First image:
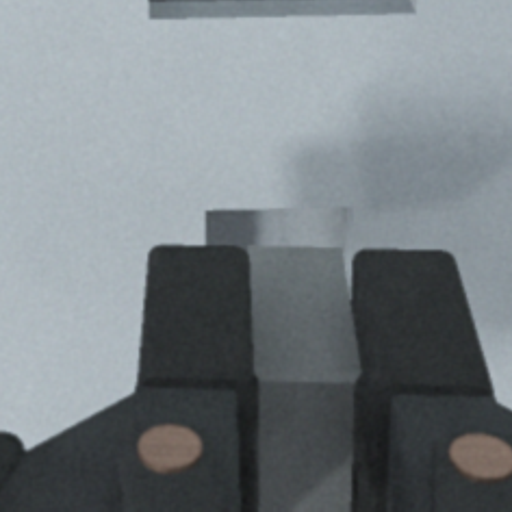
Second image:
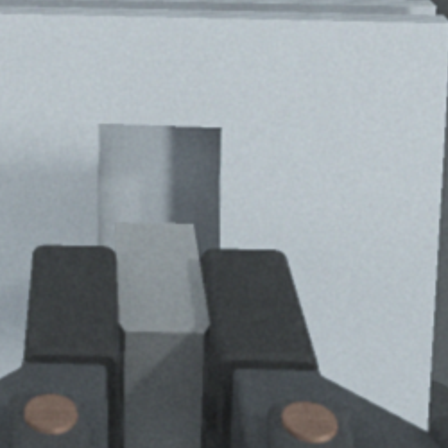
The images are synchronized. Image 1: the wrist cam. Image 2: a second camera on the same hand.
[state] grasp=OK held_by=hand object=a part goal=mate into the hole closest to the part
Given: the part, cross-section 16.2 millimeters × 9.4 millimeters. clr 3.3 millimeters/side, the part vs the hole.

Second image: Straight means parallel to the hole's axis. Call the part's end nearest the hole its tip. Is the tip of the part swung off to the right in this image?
No.
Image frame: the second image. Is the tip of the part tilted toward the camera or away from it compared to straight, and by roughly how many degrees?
Toward the camera, 5°
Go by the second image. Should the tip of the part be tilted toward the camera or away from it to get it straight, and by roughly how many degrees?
Away from the camera, 5°
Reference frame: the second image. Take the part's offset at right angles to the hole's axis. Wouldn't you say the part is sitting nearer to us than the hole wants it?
No
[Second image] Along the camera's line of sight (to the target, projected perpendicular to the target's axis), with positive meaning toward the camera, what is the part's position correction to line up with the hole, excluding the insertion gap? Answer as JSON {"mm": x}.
{"mm": 5.1}
